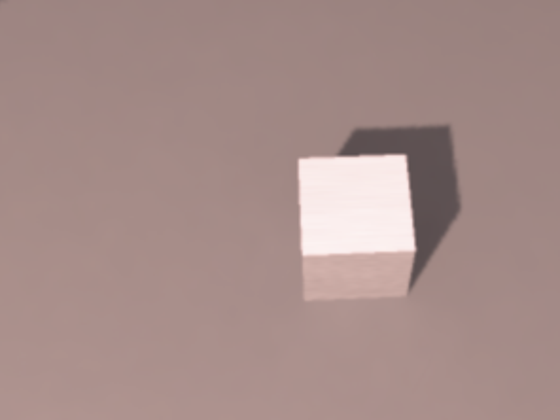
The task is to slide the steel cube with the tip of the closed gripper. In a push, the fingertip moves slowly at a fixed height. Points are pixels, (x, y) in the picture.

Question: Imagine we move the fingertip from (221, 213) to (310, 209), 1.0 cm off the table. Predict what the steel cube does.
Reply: It slides, and turns clockwise by about 20° (seen from above).
